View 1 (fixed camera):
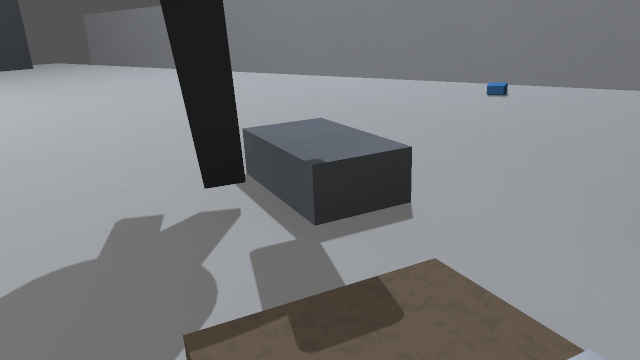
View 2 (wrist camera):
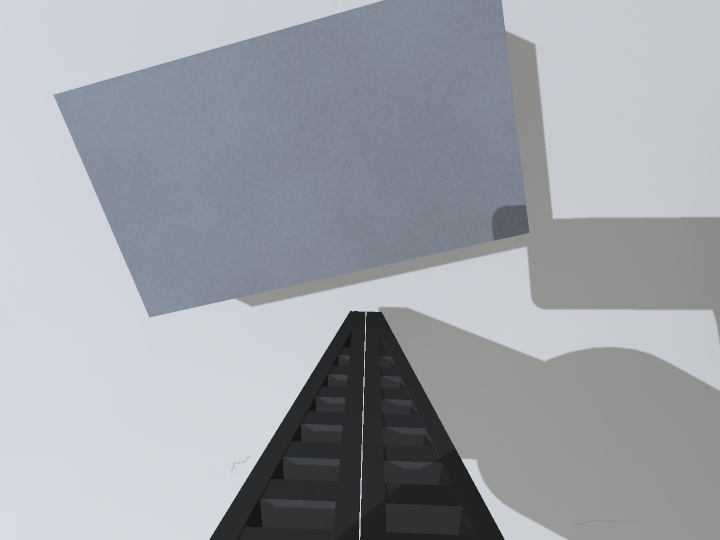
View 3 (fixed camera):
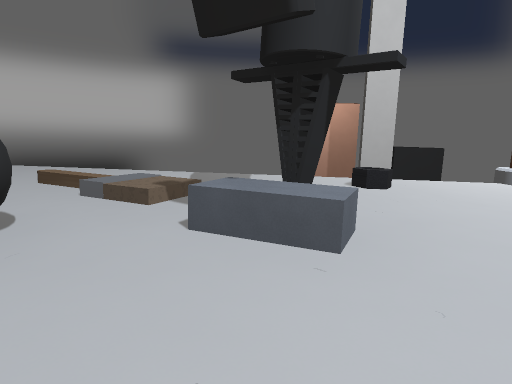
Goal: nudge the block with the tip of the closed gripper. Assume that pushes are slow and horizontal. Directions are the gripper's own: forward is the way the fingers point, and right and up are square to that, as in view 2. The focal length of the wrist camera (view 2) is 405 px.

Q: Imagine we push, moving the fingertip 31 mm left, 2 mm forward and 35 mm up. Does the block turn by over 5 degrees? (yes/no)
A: yes

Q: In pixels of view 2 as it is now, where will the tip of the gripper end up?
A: (236, 202)

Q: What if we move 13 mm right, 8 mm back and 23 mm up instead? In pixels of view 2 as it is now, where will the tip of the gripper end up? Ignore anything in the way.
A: (428, 273)

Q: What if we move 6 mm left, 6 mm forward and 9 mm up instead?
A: (343, 301)
